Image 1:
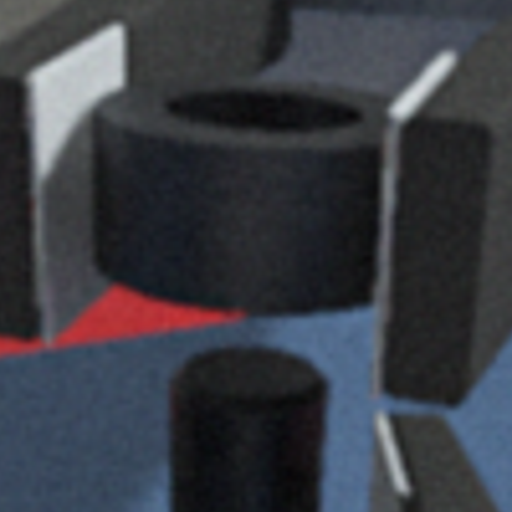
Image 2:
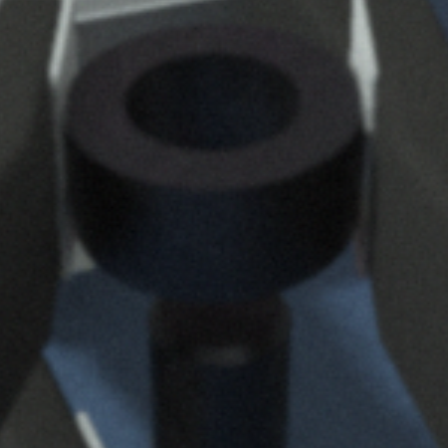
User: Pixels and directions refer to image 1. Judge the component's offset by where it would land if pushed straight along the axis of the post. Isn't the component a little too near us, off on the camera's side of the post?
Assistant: Yes
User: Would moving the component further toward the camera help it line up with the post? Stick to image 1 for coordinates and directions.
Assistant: No
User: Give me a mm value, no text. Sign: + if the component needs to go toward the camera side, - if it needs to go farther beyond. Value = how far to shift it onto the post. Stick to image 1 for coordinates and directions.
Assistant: -1.7
